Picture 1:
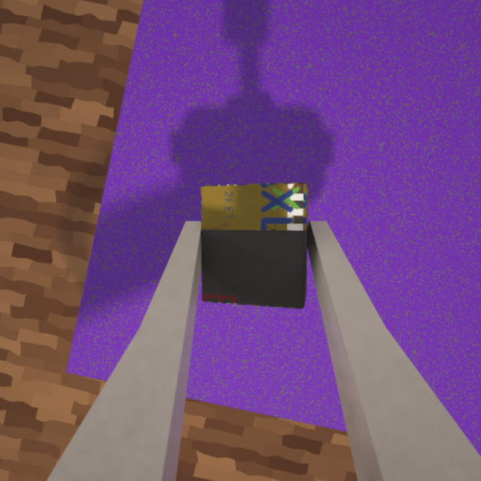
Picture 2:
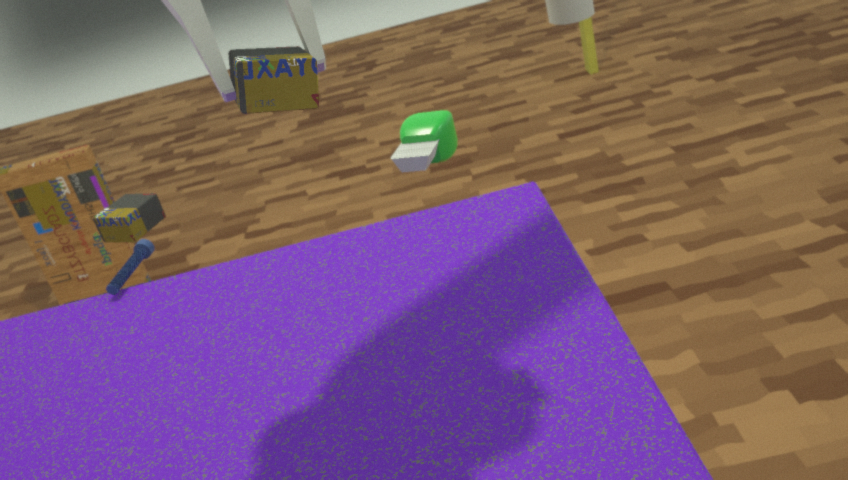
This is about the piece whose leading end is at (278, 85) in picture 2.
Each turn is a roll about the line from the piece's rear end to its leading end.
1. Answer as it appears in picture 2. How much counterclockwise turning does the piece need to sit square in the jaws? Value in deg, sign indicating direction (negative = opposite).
14
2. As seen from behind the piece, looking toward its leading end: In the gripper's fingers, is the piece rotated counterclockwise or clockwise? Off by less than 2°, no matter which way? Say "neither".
Counterclockwise
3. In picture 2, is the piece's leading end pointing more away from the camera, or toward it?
Toward
